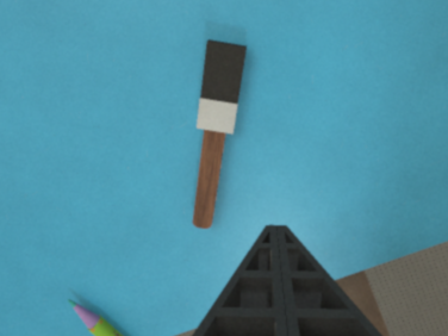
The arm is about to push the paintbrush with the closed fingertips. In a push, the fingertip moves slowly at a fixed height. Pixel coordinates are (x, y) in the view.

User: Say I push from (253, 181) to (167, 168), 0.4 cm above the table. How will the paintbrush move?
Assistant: It slides, and turns clockwise by about 35° (seen from above).
